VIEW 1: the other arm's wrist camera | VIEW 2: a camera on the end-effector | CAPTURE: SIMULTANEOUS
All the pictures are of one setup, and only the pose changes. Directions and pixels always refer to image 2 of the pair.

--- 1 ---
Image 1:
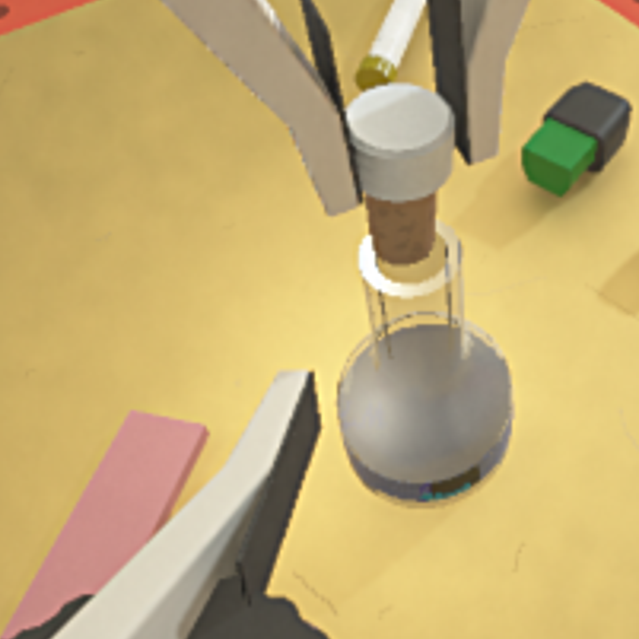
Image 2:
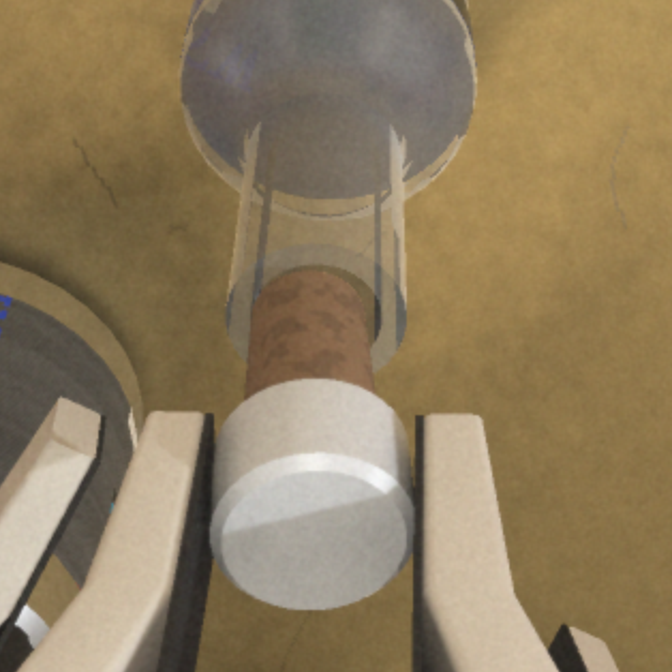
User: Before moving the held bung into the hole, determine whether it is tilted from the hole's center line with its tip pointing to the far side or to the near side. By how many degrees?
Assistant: 0°
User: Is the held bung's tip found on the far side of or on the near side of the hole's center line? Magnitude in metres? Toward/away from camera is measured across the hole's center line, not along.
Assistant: Near side, 0.0018 m
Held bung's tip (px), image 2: [308, 317]
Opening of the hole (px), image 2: [316, 318]
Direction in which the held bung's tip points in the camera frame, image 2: [-0.07, -0.43, 0.90]

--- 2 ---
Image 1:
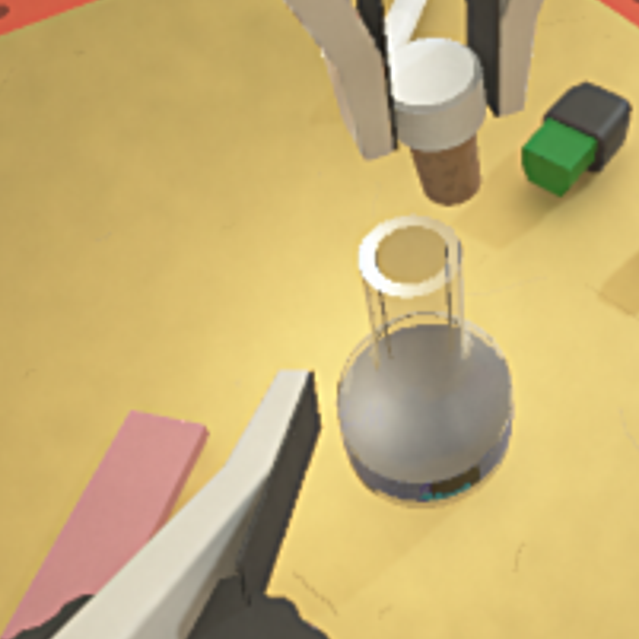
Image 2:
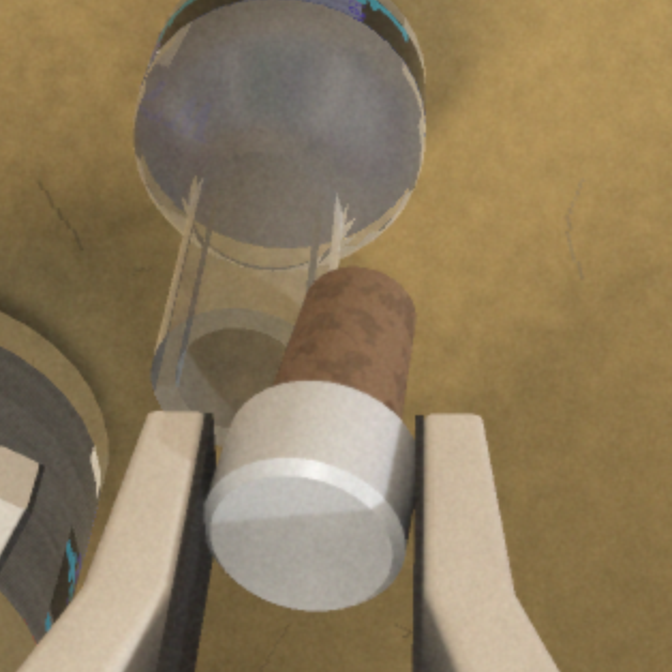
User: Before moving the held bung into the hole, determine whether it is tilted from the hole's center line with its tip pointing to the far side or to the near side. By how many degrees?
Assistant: Near side, 3°
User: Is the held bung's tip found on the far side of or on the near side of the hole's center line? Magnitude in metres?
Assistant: Near side, 0.0126 m
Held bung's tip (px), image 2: [360, 312]
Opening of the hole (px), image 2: [239, 380]
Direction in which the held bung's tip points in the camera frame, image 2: [0.14, -0.46, 0.88]

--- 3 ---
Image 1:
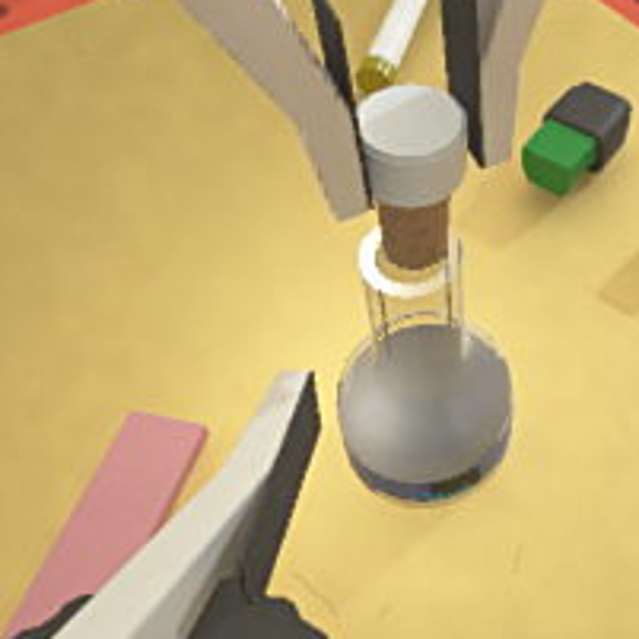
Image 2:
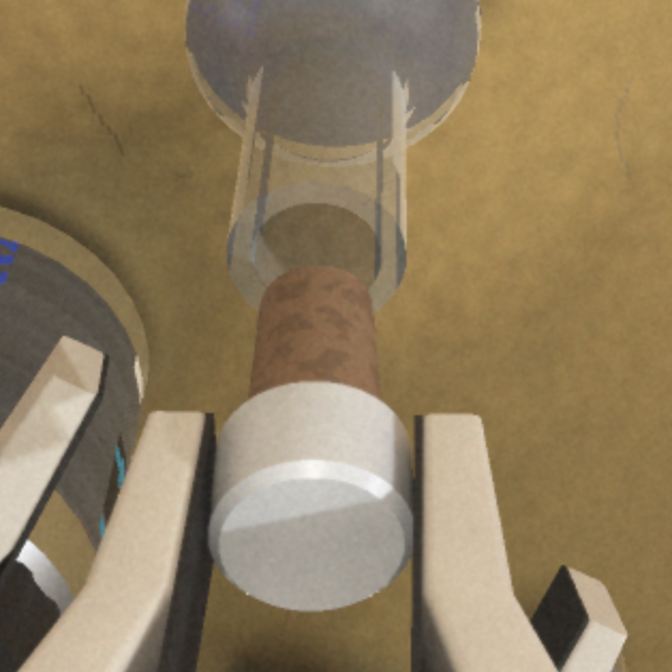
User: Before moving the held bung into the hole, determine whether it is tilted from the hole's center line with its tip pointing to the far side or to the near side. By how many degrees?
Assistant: Near side, 1°
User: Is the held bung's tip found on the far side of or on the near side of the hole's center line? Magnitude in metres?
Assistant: Far side, 0.0025 m
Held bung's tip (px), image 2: [316, 310]
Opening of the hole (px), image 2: [316, 257]
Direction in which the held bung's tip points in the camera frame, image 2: [-0.03, -0.47, 0.88]
